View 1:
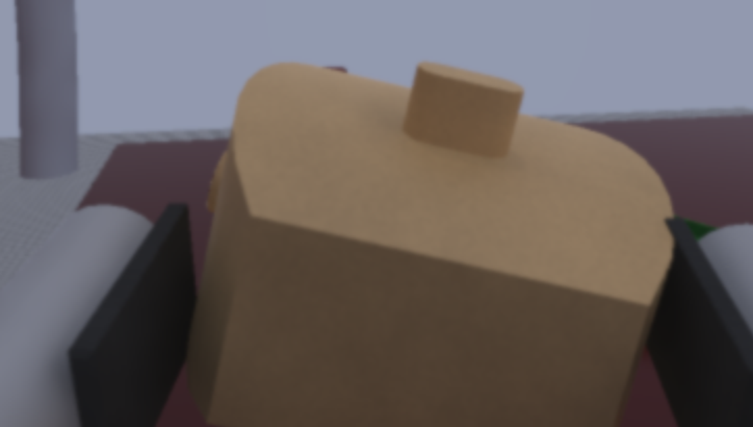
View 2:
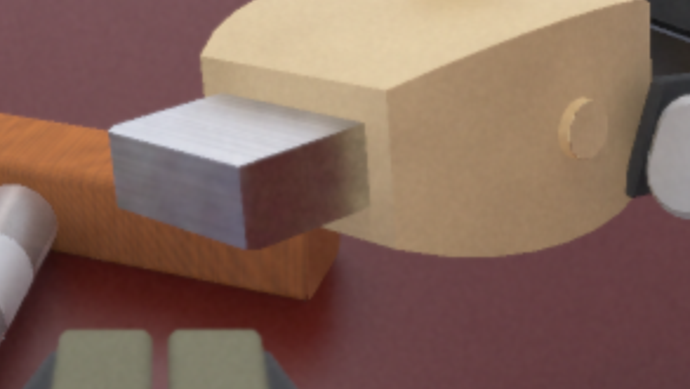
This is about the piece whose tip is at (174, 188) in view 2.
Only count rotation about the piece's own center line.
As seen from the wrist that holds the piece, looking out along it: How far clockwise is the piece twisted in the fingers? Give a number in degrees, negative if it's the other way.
12

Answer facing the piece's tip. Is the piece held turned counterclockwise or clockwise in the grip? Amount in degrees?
12° counterclockwise

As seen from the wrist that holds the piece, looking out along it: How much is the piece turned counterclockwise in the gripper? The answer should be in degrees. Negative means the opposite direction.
-12

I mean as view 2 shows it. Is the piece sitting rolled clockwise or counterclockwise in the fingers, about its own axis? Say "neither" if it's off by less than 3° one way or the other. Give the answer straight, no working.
counterclockwise
